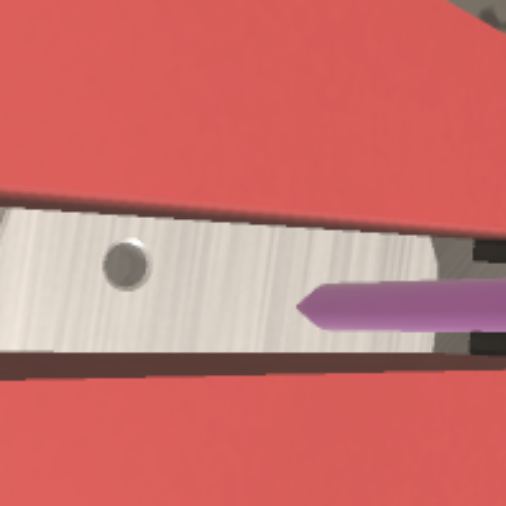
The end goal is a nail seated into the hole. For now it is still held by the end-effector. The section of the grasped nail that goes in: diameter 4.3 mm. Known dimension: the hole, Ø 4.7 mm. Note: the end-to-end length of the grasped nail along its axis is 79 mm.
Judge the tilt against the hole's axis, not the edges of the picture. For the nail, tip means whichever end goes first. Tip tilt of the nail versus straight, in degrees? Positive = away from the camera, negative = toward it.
+5°

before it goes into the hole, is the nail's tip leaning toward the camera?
no

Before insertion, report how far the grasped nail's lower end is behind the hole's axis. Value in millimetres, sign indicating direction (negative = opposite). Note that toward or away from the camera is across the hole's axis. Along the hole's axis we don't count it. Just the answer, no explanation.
+3

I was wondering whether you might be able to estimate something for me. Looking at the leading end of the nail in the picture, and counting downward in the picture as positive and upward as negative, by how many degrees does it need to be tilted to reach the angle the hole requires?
-2°

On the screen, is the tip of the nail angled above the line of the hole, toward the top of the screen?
No

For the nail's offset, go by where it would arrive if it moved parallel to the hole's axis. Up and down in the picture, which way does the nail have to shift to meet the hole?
Up

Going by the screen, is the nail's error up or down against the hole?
The error is down on the screen.

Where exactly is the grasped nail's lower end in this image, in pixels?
(299, 307)

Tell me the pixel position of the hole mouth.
(127, 264)

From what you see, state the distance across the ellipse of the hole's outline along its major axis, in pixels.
44

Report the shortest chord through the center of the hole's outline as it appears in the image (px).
41

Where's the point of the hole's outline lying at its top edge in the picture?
(128, 242)

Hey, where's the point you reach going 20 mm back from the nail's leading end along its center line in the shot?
(398, 306)

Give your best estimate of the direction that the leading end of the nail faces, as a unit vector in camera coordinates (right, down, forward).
[-0.54, 0.05, 0.84]

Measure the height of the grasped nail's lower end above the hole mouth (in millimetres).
32

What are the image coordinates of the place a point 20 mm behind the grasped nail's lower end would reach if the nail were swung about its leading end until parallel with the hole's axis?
(414, 313)

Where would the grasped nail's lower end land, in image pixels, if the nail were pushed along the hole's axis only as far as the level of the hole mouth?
(155, 298)
